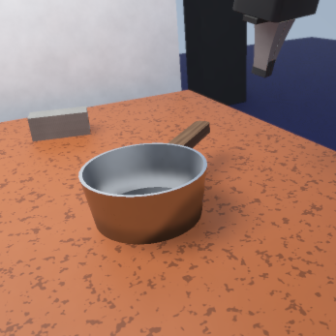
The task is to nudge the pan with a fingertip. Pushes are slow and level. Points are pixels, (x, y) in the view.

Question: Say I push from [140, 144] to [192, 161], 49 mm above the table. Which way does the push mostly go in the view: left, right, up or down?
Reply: right

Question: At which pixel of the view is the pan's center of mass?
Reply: [150, 193]

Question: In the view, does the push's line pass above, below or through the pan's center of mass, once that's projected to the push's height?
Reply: Above it

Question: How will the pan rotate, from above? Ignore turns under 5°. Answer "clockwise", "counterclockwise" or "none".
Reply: clockwise
